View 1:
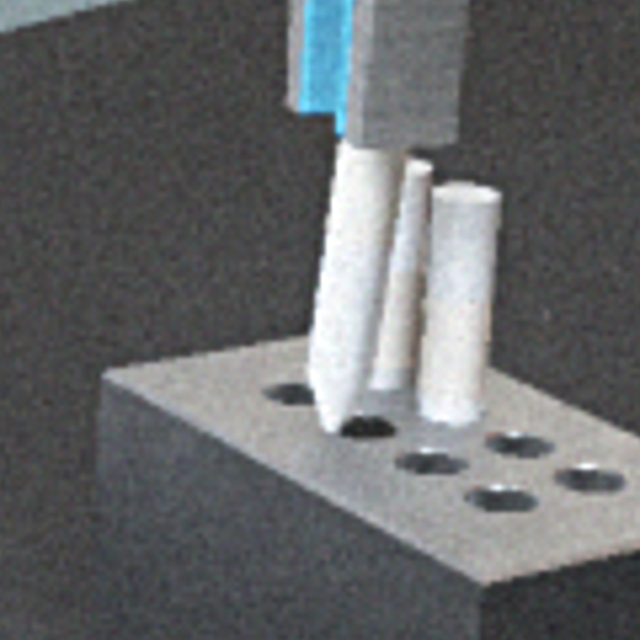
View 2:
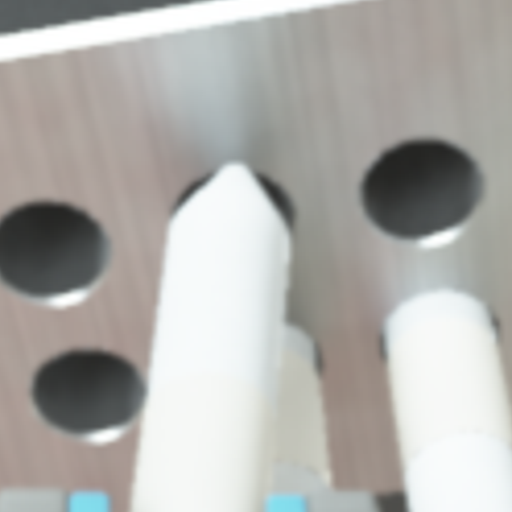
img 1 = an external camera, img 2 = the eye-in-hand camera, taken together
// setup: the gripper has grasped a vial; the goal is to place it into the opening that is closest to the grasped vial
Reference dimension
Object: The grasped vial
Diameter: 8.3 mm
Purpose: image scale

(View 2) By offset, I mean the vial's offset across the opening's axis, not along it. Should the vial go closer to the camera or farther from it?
Farther
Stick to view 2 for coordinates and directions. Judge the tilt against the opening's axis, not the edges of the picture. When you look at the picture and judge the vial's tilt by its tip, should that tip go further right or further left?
The tip should go further left.
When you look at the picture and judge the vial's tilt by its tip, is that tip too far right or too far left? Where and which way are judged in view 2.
The tip is too far right.
